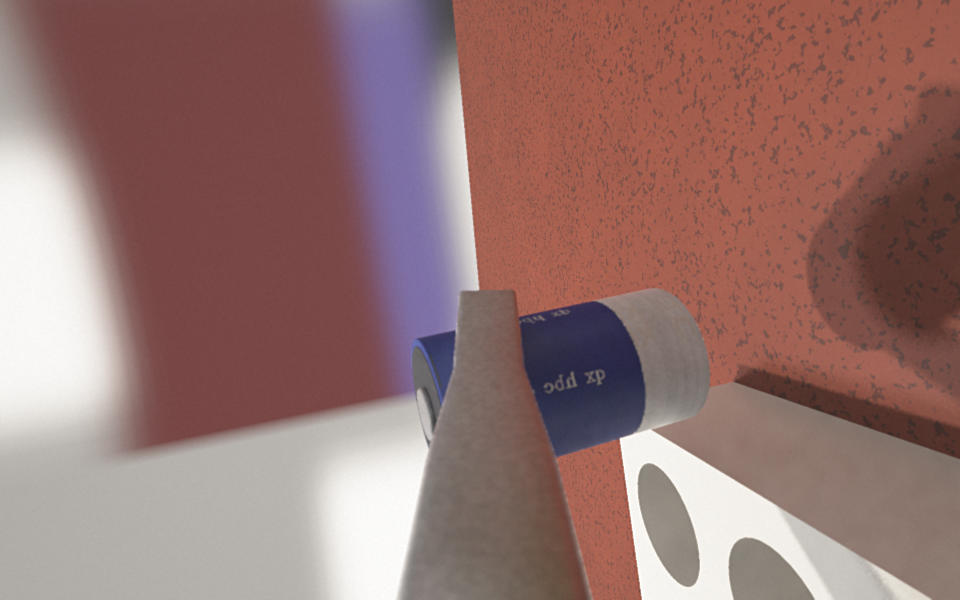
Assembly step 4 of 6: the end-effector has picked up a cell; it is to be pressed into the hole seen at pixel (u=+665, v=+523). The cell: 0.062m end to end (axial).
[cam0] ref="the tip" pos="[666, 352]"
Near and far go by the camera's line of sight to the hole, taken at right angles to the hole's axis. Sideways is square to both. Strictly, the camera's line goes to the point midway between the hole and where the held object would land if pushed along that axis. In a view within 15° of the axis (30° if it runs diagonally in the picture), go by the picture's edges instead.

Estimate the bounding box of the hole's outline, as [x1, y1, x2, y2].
[637, 462, 699, 586]
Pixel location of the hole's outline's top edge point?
[647, 463]
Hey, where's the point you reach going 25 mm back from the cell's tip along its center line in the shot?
[576, 375]
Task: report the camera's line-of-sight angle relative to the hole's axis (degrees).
68
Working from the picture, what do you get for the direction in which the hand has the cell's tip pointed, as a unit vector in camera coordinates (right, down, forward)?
[0.94, -0.19, 0.30]
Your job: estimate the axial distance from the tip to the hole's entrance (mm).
4.4
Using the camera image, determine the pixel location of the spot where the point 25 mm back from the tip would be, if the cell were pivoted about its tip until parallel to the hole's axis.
[572, 372]
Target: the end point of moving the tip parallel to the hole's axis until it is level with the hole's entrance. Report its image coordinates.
[681, 349]
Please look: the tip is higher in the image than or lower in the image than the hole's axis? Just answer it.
higher
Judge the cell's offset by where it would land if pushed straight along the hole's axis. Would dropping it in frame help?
Yes
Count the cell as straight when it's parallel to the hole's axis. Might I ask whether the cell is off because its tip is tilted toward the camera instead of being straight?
No
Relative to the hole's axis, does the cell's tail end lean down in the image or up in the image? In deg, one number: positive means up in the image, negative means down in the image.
-3
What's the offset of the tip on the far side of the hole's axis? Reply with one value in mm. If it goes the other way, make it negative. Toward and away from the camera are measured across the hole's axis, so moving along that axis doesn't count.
-43.0
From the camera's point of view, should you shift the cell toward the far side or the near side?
The far side
